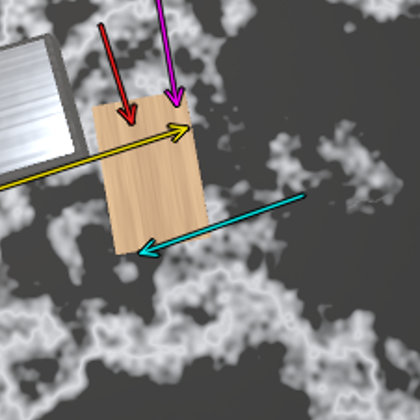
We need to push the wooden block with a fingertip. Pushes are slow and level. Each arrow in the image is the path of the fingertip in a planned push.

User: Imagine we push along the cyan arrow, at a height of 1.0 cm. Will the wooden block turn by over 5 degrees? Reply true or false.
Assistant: true

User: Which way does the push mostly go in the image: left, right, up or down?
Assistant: left

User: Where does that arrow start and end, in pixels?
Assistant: From (303, 195) to (141, 253)
